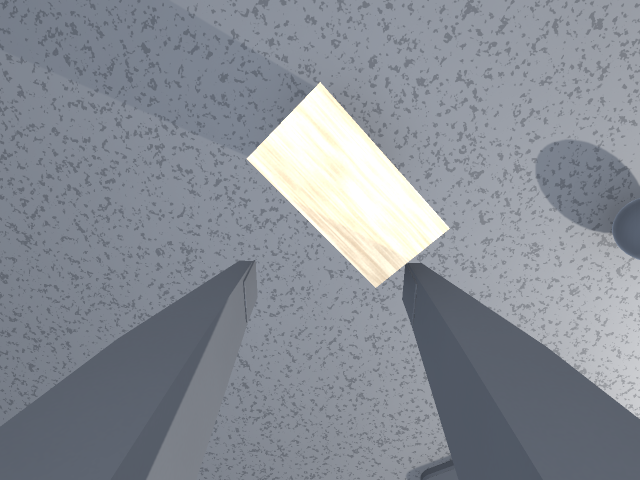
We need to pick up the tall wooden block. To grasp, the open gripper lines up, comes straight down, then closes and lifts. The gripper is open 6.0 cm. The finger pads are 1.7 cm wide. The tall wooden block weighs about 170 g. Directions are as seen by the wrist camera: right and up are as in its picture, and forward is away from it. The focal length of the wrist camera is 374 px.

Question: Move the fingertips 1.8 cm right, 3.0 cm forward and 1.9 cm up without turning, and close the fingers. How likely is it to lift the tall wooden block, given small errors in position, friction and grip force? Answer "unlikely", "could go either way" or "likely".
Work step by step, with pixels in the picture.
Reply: Open fingertips: (303, 234) and (426, 236)
Their height above the table: 8.1 cm
Way in: clear.
The fingers overlap it by 4.7 cm from their tips.
They meet a corner or a slope.
That's too steep for friction to hold.
Answer: unlikely
